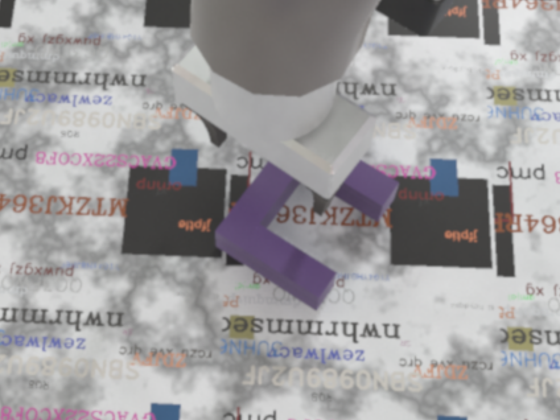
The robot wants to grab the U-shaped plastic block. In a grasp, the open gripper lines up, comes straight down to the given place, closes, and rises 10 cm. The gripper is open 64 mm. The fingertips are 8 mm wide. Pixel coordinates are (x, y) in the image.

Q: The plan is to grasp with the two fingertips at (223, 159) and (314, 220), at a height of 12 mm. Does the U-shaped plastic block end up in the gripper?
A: Yes.
